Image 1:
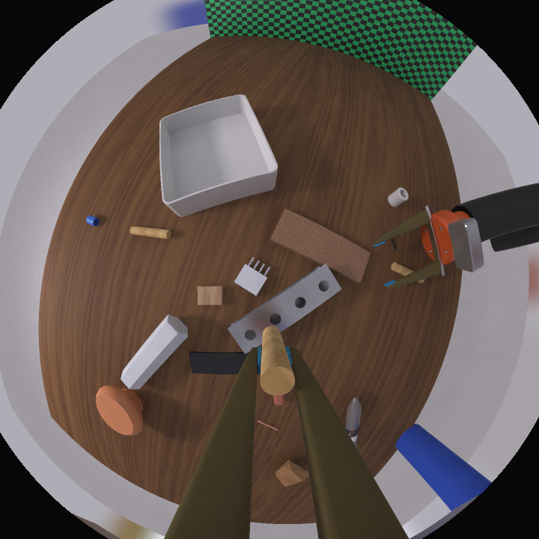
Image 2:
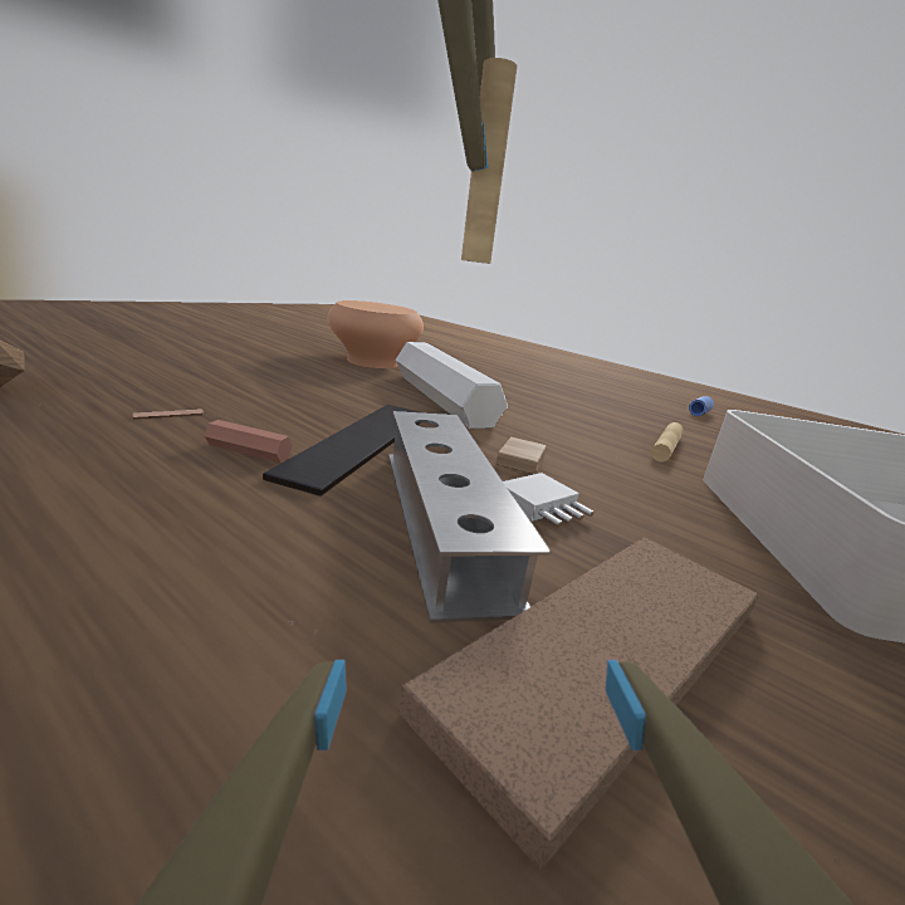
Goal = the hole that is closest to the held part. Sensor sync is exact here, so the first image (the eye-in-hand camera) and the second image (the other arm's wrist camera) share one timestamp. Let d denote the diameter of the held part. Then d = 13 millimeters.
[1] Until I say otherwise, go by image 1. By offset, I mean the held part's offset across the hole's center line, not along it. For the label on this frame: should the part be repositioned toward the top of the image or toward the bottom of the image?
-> Bottom

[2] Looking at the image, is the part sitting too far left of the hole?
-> Yes

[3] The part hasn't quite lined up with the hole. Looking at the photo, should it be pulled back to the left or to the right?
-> It should be pulled back to the right.
